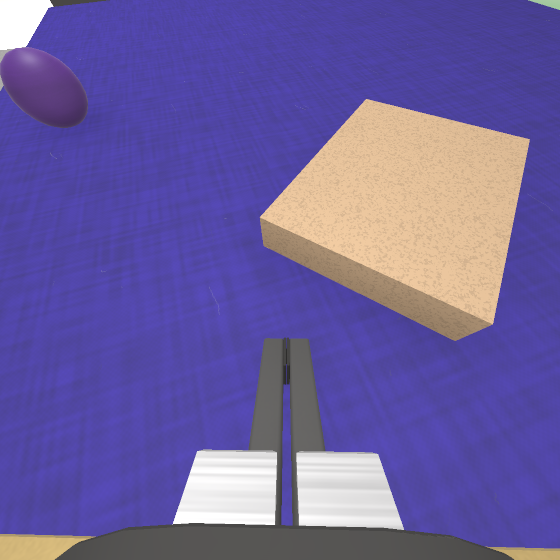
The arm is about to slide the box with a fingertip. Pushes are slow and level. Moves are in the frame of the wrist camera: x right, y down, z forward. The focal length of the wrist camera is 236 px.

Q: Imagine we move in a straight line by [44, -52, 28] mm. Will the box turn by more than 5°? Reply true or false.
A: false

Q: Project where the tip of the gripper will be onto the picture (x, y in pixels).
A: [362, 241]

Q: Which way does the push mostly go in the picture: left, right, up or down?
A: up
